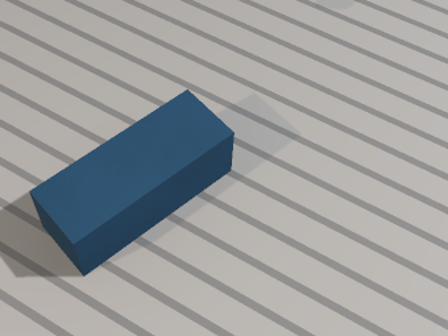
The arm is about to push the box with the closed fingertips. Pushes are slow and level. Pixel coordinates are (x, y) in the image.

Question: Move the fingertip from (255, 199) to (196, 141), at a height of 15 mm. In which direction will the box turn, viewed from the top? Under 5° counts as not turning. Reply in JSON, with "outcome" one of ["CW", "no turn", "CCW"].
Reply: {"outcome": "CCW"}
